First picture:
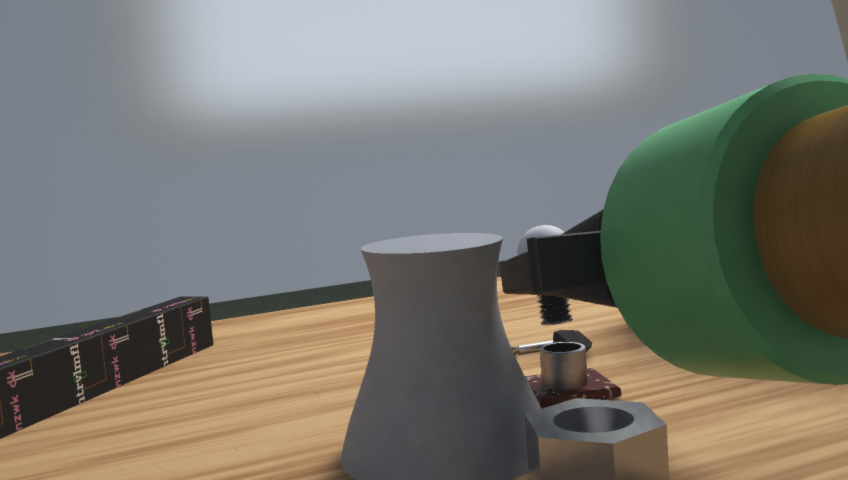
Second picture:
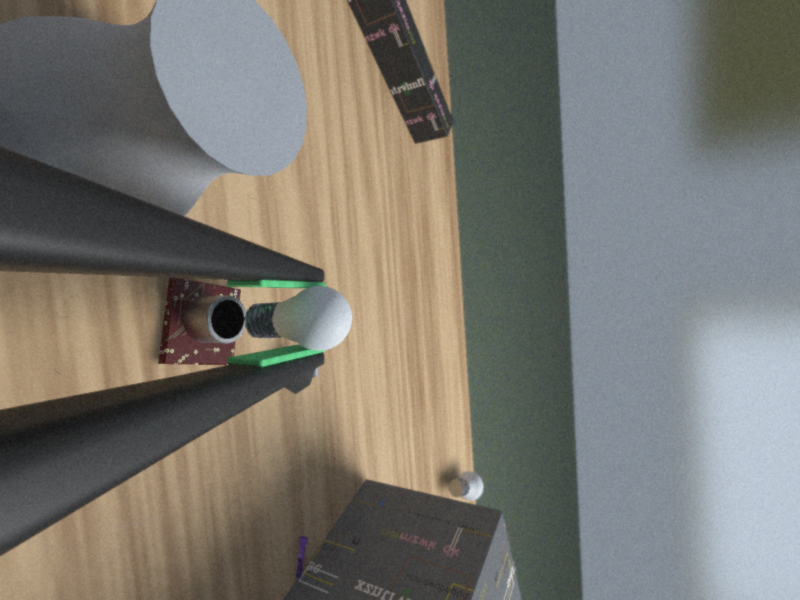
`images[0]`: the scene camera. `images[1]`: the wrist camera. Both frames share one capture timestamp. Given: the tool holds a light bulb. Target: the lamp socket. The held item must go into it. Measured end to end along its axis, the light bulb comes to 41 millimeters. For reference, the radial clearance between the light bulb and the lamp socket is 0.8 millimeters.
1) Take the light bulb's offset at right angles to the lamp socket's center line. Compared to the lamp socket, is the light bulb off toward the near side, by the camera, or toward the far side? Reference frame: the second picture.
Toward the far side, 5.7 mm.
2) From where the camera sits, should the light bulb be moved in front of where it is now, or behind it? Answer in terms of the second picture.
in front
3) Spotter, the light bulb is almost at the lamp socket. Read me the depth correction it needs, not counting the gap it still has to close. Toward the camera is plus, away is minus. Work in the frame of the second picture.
+5.7 mm
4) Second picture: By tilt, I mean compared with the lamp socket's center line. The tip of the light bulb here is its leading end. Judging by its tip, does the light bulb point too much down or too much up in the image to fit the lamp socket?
down
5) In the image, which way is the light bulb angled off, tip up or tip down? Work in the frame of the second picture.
Tip down
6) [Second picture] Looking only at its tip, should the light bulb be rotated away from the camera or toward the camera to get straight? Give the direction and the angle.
Away from the camera, 9°
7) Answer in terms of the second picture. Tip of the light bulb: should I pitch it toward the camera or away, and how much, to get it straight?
Away, 9°
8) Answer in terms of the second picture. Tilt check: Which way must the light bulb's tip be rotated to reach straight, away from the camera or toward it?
The tip must be rotated 9° away from the camera.
